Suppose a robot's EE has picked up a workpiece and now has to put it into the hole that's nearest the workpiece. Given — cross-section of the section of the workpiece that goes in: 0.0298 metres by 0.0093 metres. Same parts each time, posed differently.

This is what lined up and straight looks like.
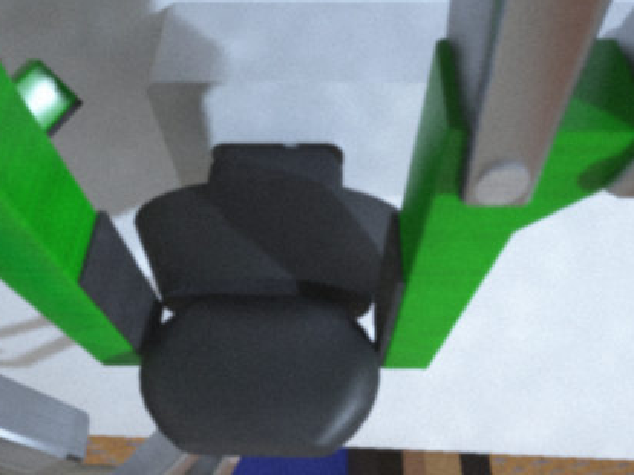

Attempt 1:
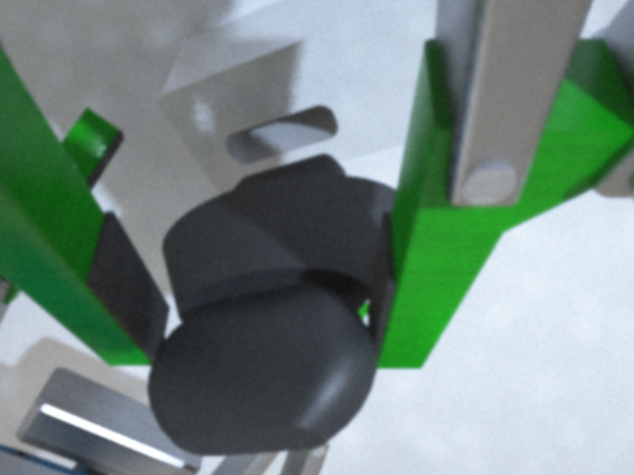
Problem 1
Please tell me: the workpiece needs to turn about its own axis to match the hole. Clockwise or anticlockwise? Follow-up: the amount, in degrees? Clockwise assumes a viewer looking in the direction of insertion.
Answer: 0°
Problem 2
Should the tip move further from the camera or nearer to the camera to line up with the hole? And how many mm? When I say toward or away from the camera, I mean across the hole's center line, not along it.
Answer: Nearer, 1.0 mm
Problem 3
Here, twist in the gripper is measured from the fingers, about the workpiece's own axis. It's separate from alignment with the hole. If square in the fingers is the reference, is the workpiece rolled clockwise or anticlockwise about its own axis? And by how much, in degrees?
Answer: Anticlockwise, 21°
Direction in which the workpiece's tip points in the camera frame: [0.07, -0.82, 0.56]
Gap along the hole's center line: 13.8 mm

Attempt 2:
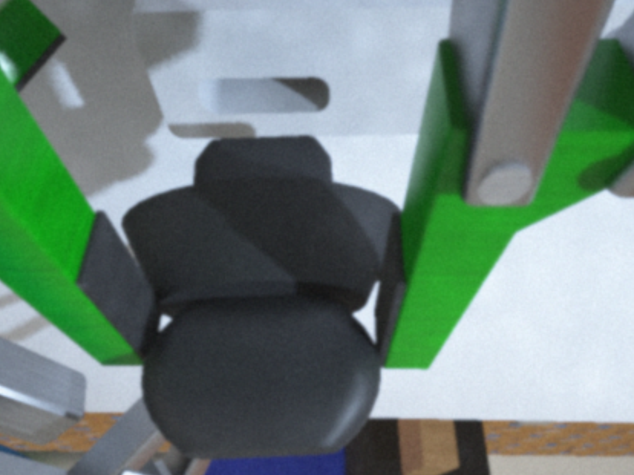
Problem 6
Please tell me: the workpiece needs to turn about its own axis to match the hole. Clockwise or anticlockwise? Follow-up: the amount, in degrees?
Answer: 0°
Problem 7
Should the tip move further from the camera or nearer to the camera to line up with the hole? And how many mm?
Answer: Nearer, 2.6 mm
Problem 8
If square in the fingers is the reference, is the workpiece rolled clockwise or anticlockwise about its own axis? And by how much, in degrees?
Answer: 0°
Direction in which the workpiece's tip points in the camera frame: [-0.04, -0.92, 0.38]
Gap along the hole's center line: 13.7 mm

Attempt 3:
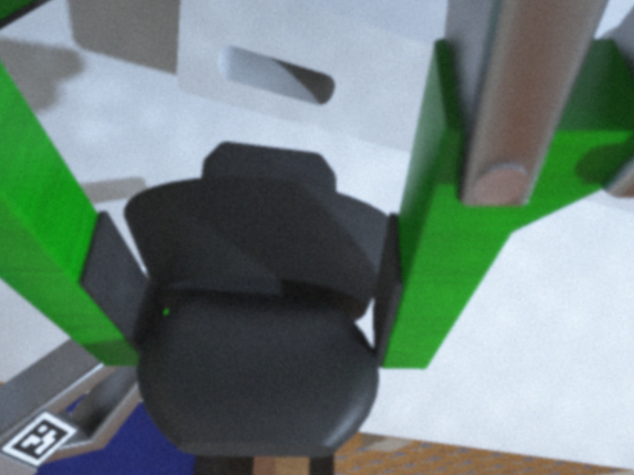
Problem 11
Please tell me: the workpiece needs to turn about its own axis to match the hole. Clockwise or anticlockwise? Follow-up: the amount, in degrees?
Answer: Clockwise, 8°
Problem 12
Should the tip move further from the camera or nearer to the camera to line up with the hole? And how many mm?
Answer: Nearer, 0.1 mm
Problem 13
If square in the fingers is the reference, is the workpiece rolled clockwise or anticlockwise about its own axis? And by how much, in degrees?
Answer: Clockwise, 11°
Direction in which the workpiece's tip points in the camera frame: [-0.02, -0.89, 0.45]
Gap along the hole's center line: 28.5 mm

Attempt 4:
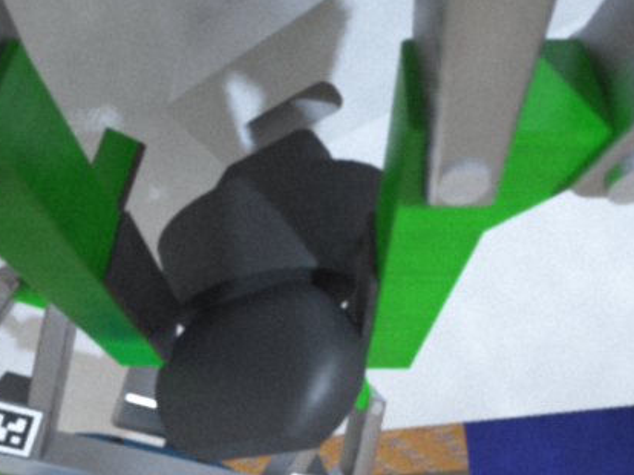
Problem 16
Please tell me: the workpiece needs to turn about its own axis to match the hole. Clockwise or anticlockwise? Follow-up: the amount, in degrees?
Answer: 0°
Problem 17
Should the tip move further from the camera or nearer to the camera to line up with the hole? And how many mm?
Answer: Further, 3.9 mm
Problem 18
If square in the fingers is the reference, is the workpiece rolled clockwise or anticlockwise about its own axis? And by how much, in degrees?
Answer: Anticlockwise, 32°
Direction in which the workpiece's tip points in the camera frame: [0.02, -0.89, 0.45]
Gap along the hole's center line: 18.6 mm

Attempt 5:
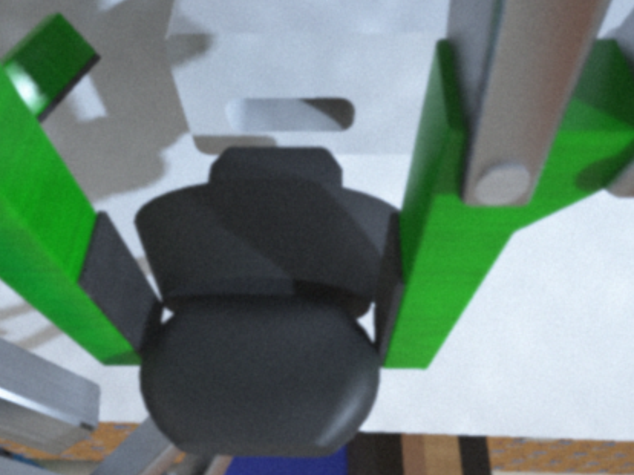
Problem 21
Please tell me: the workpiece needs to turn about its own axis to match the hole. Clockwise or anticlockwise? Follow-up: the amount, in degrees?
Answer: 0°
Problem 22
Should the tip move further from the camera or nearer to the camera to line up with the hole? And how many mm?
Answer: Nearer, 3.0 mm
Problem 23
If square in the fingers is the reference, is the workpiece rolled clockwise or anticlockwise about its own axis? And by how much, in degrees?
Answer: 0°
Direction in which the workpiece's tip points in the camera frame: [0.02, -0.89, 0.45]
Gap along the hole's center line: 11.1 mm

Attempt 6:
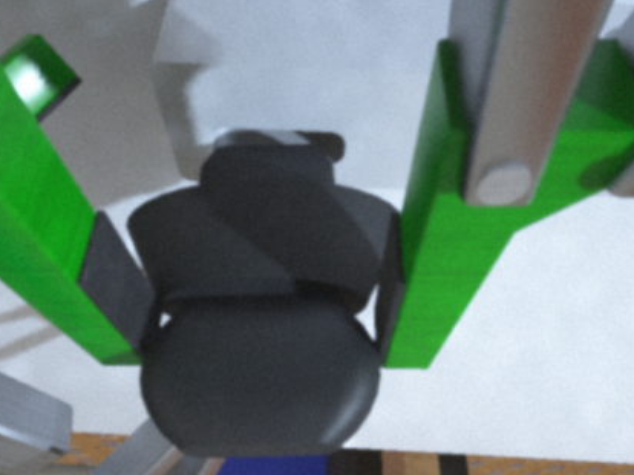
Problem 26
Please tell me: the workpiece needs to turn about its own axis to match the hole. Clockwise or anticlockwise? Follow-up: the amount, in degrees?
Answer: Clockwise, 3°
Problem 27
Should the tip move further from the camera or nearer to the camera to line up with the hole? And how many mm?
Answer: Nearer, 1.8 mm
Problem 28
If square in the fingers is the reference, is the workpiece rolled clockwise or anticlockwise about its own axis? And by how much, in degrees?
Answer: 0°
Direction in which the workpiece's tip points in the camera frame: [-0.03, -0.90, 0.44]
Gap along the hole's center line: 2.0 mm

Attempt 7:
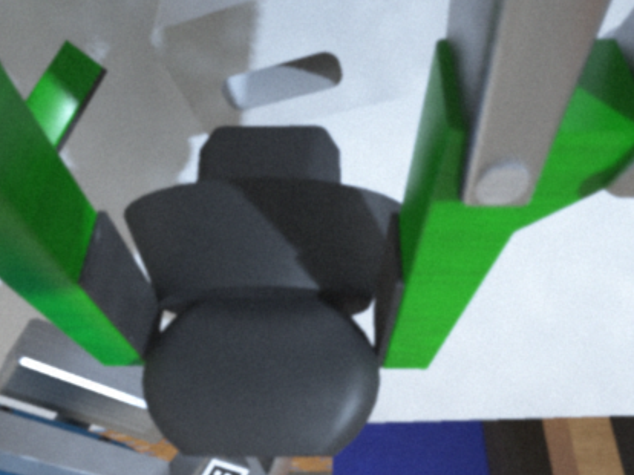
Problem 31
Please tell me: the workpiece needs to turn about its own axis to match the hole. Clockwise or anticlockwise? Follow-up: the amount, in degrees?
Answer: Anticlockwise, 16°
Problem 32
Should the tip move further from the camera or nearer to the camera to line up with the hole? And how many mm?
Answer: Further, 2.6 mm
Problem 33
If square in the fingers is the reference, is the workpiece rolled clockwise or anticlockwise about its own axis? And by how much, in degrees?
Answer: 0°
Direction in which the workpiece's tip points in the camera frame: [0.00, -0.95, 0.30]
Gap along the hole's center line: 21.7 mm
